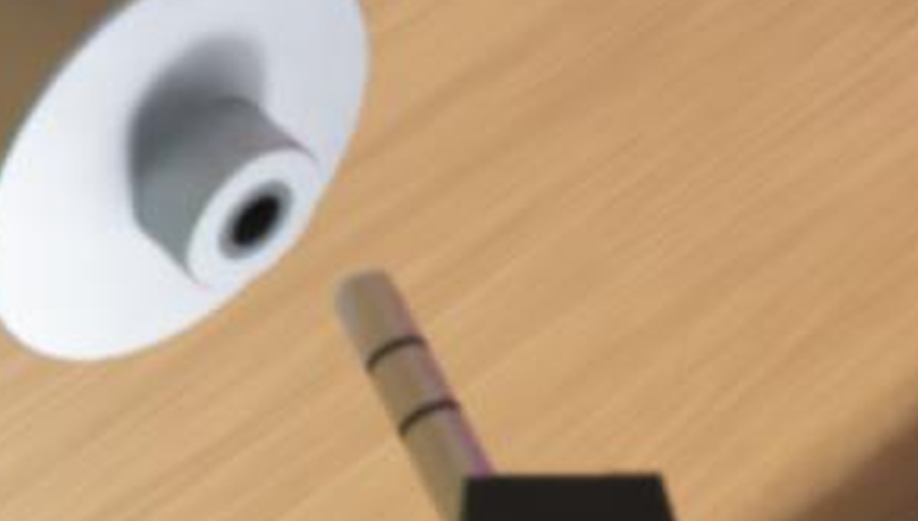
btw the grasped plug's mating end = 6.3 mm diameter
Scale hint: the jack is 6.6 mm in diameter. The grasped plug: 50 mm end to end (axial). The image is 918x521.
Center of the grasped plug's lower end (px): (359, 284)
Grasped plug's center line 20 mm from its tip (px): (445, 451)
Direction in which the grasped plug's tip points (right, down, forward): [-0.34, -0.80, 0.49]
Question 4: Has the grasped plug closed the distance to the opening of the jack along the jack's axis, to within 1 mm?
No
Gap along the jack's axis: 15.6 mm
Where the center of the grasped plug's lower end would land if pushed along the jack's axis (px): (258, 194)
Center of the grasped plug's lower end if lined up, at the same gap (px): (354, 310)
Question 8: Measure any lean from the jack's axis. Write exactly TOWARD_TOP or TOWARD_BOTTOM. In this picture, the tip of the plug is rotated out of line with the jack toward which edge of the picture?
TOWARD_TOP
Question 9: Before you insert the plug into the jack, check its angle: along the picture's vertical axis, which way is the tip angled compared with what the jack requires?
Up
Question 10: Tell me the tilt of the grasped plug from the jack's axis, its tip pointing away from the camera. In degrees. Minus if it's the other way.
4
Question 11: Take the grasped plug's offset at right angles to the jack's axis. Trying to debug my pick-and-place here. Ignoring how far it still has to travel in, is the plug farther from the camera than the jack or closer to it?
Closer
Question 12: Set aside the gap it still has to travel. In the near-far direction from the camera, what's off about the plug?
It's too near the camera.
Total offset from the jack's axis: 3.6 mm
